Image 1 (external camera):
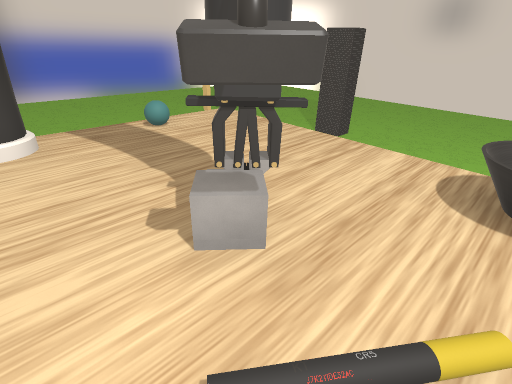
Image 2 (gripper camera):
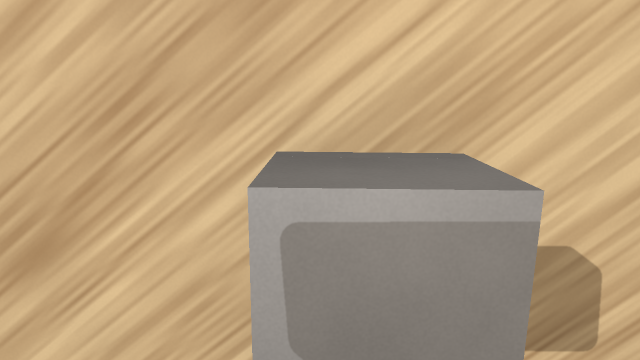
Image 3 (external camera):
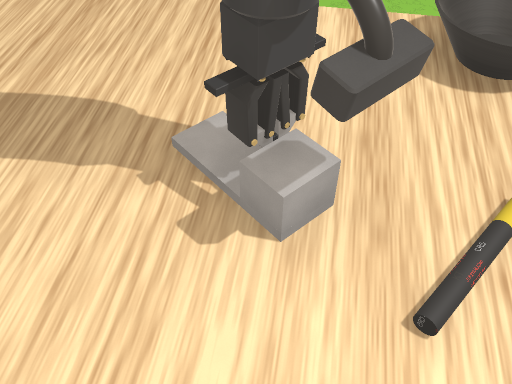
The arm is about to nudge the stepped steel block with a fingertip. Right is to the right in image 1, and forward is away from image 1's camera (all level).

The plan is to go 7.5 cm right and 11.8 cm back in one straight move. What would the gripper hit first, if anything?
The stepped steel block
